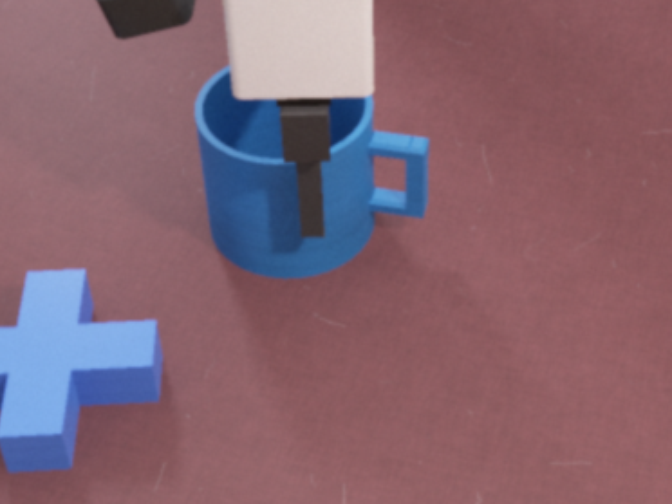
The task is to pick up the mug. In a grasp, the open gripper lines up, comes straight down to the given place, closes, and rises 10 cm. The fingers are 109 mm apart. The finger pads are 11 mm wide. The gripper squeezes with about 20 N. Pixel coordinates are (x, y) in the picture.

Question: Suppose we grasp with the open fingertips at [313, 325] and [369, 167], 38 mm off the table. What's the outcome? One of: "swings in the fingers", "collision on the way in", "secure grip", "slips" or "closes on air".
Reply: collision on the way in
